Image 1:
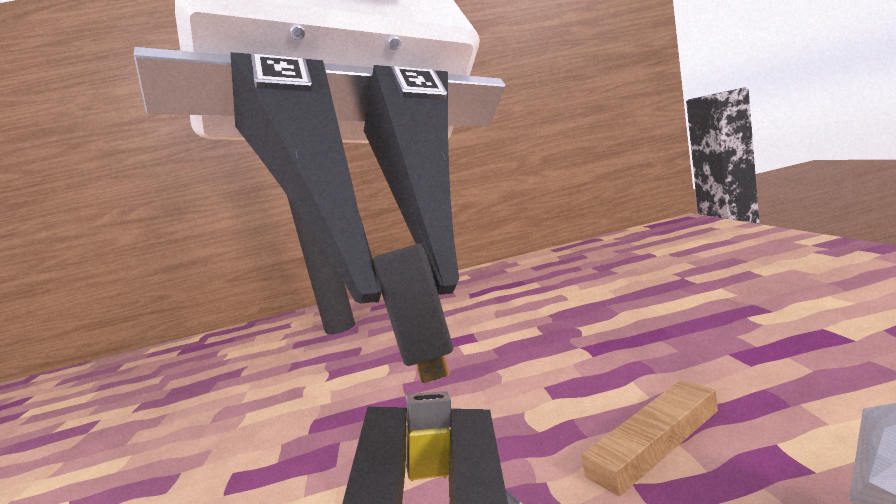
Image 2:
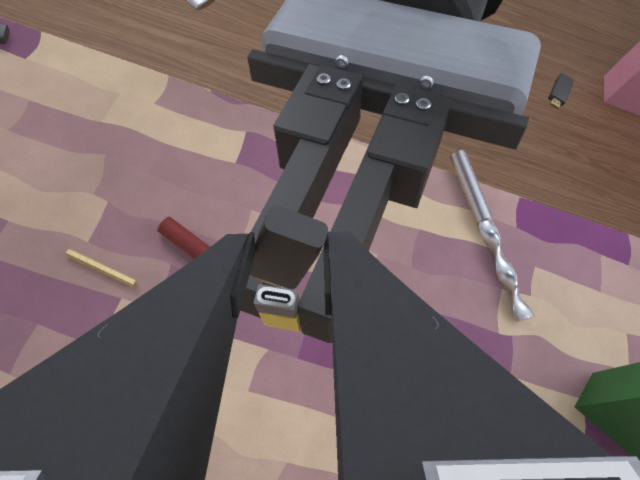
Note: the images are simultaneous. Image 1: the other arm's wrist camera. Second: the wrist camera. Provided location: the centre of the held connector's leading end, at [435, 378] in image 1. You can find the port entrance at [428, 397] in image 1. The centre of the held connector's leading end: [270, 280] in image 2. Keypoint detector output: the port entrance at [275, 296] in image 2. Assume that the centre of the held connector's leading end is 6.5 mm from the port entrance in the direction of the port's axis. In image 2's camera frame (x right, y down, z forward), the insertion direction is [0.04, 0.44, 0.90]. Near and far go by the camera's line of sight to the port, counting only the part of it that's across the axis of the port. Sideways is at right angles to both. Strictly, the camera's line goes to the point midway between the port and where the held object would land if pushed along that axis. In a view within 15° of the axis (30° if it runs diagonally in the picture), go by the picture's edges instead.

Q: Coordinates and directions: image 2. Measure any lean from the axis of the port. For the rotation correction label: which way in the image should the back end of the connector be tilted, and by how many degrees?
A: Left, 14°

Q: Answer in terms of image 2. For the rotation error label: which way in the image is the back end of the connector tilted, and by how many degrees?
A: Right, 14°

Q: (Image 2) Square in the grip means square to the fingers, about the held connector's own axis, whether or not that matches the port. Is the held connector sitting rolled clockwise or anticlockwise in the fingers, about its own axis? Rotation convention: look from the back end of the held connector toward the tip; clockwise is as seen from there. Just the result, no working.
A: clockwise

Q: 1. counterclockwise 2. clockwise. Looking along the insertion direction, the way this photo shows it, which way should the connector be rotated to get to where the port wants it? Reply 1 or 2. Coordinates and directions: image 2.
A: 1

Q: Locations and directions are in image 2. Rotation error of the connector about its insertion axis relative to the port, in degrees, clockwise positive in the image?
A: +5

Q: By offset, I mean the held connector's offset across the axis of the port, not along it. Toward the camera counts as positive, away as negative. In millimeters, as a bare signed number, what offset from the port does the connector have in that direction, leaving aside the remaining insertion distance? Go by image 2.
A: -2.8

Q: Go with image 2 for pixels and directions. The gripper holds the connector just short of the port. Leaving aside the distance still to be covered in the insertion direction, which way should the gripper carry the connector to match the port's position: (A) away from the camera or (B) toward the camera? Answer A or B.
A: B

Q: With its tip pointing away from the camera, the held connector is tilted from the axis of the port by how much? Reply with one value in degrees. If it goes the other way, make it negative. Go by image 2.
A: 9
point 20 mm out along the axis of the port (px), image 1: [429, 328]
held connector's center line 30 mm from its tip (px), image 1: [405, 276]
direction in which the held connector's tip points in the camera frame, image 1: [0.26, 0.94, 0.21]
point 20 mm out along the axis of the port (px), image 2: [266, 270]
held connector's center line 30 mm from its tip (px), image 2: [290, 238]
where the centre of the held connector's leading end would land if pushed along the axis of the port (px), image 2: [273, 288]
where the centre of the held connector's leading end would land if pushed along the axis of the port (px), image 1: [435, 400]
